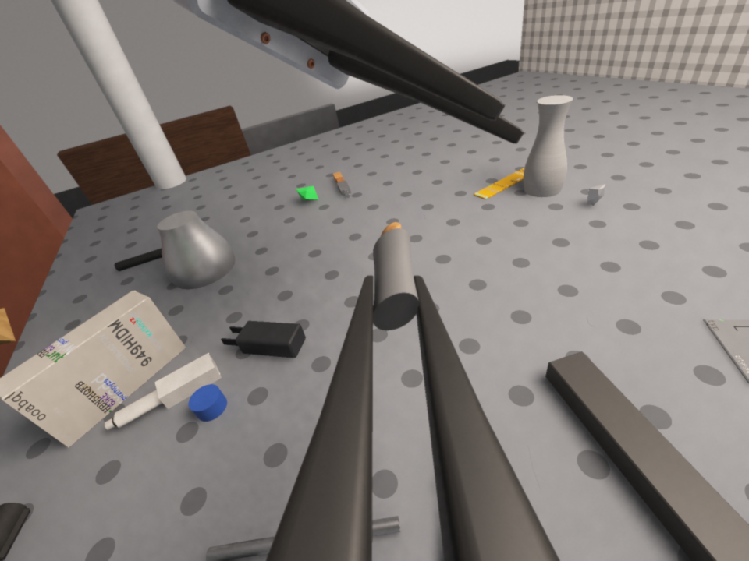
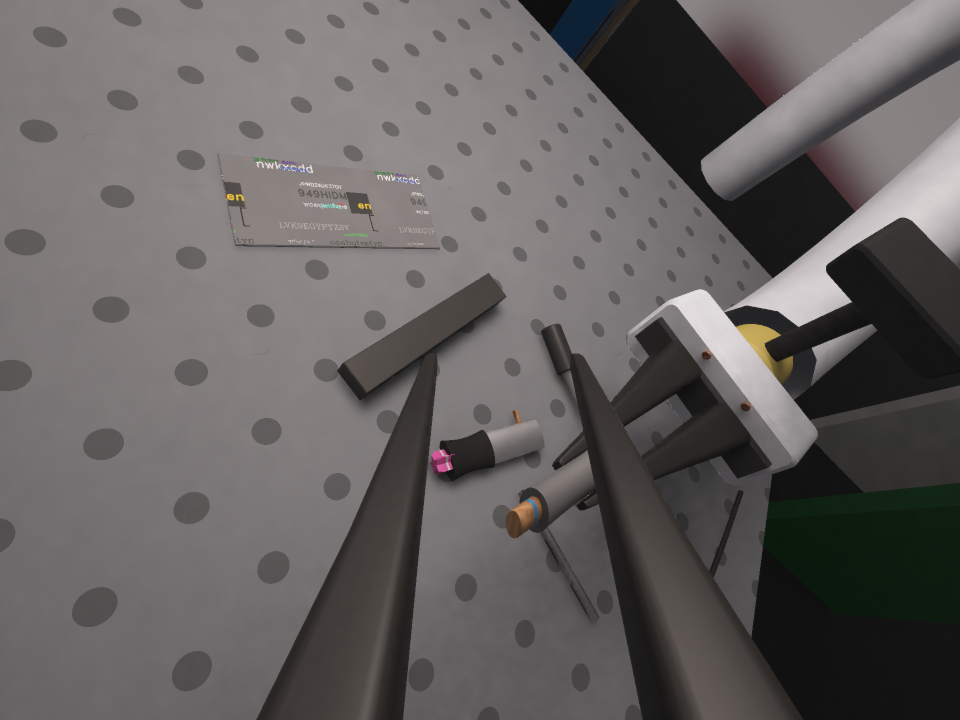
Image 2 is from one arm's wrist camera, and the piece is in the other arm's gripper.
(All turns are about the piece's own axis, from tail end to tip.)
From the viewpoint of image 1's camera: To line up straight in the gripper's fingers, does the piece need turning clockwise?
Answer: no

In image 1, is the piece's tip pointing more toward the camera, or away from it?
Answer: away

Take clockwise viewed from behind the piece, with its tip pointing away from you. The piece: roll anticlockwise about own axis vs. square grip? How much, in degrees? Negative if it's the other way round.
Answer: -31
